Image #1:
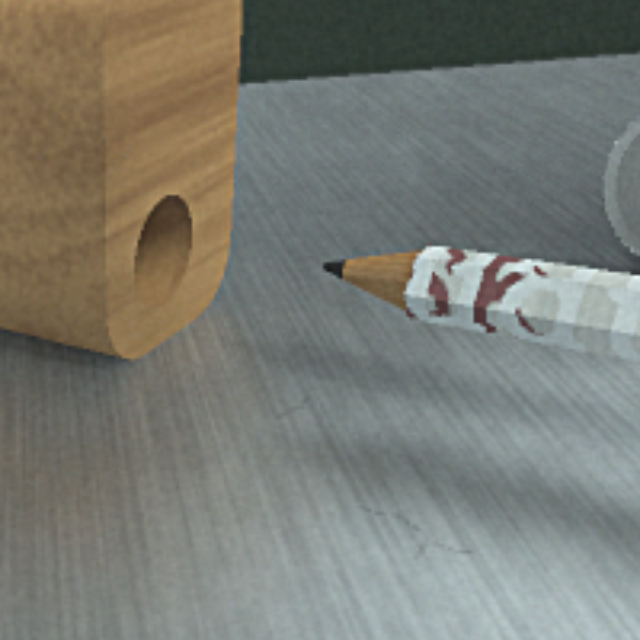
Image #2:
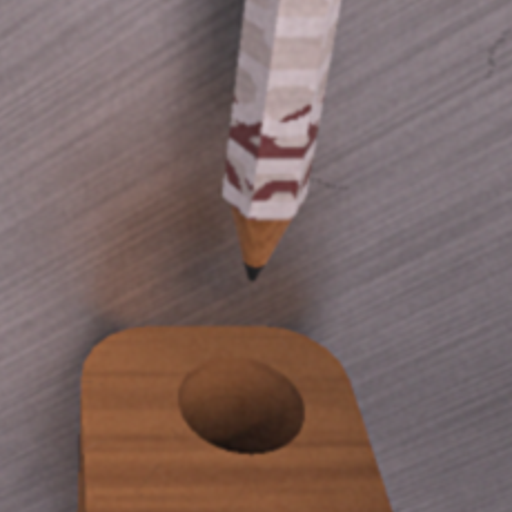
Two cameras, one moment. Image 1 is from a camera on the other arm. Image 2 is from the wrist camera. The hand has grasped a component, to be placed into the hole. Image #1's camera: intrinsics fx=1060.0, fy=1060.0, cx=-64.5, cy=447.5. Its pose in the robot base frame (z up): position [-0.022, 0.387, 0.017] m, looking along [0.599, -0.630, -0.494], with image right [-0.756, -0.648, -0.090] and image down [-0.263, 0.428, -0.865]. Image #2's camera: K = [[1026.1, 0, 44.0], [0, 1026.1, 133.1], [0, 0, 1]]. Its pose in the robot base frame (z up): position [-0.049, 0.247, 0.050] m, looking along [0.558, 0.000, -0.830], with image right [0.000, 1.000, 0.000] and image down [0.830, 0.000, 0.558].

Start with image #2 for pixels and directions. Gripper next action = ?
It's lined up and straight, so guide it straight in.
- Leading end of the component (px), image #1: (324, 266)
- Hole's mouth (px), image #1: (164, 252)
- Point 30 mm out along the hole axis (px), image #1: (399, 293)
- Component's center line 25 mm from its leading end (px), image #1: (557, 304)
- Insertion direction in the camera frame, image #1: [-0.76, -0.26, 0.60]
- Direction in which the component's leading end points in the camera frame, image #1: [-0.76, -0.26, 0.60]
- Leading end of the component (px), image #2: (251, 278)
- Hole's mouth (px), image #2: (240, 403)
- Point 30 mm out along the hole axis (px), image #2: (272, 201)
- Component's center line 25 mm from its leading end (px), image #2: (282, 74)
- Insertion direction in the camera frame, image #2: [0.00, 0.83, 0.56]
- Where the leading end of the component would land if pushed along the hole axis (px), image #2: (231, 411)
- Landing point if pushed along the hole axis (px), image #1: (169, 240)

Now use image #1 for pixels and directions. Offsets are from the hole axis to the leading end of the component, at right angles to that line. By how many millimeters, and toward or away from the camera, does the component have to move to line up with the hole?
1 mm toward the camera.

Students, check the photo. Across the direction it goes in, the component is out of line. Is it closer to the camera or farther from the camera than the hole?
Farther
